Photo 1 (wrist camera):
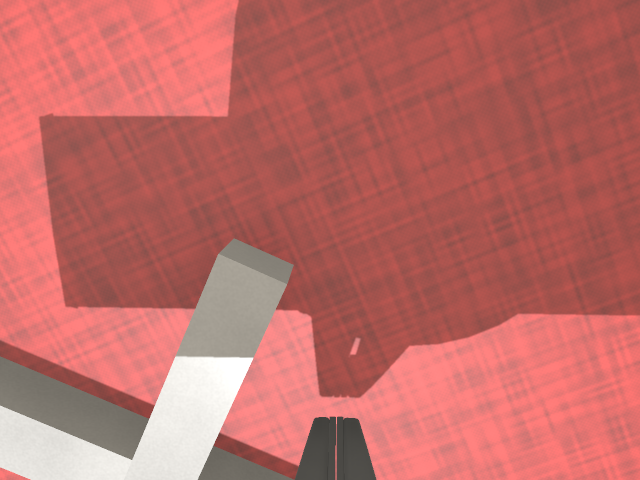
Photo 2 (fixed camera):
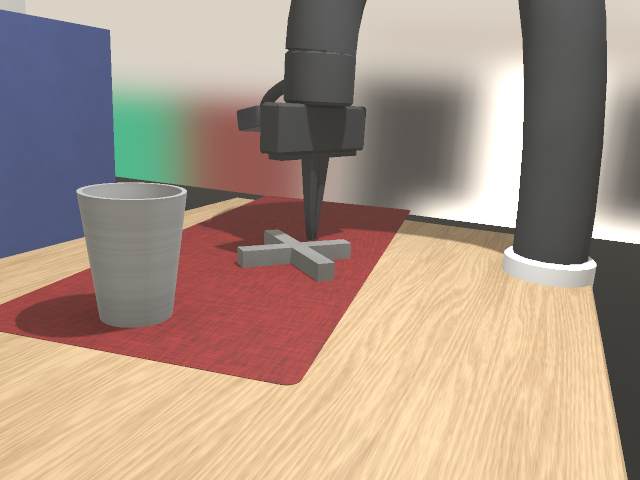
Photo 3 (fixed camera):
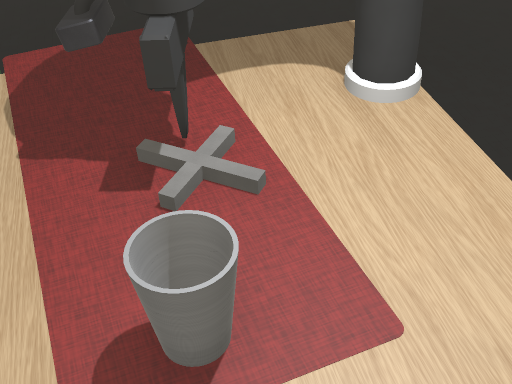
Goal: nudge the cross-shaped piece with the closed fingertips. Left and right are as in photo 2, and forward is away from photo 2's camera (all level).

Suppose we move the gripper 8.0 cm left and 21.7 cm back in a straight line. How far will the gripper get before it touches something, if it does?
About 2.8 cm
